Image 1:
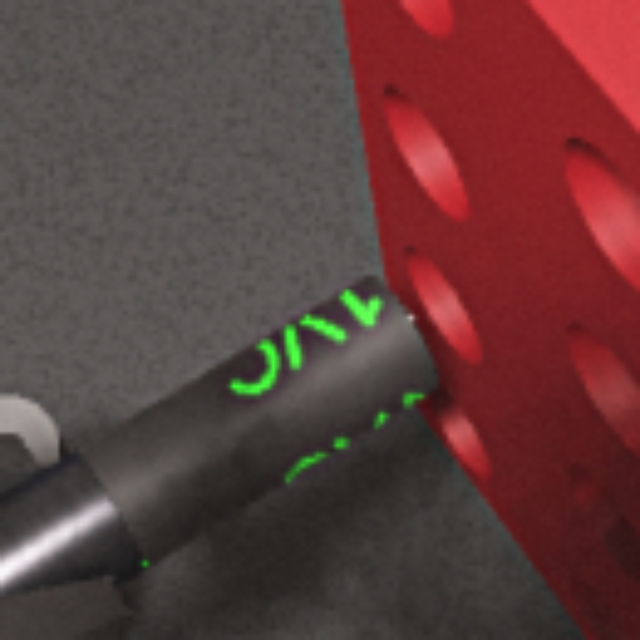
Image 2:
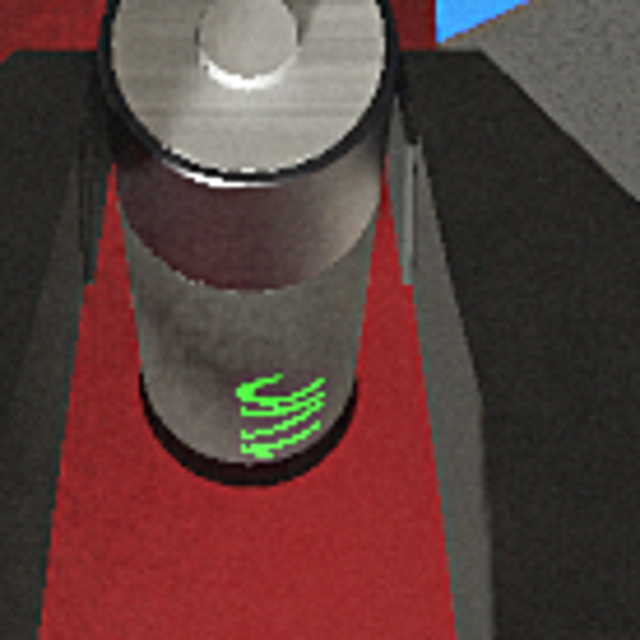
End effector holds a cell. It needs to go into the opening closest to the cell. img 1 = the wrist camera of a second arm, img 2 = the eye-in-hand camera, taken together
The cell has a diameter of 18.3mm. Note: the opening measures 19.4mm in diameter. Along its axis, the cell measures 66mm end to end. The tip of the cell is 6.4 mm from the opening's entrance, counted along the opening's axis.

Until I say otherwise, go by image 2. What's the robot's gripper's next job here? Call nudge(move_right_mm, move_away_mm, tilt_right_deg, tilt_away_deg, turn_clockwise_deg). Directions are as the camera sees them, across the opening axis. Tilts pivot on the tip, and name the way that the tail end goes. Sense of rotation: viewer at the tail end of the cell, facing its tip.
nudge(0.0, 0.1, 0, 0, 0)
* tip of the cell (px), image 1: [404, 330]
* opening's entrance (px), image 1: [443, 306]
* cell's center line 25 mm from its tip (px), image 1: [246, 427]
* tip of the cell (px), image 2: [248, 359]
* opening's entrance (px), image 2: [249, 379]
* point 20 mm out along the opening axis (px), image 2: [249, 307]
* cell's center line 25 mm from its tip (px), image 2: [248, 262]
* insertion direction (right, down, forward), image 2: [0.00, 0.40, 0.92]
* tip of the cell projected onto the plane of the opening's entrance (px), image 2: [249, 380]
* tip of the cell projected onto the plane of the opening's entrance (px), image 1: [443, 306]

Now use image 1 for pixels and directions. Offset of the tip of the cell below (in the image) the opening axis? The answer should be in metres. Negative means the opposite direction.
0.0000

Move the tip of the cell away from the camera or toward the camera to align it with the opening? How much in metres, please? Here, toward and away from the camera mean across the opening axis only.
0.0001 m away

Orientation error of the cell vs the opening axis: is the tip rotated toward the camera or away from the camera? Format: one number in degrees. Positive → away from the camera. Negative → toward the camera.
0
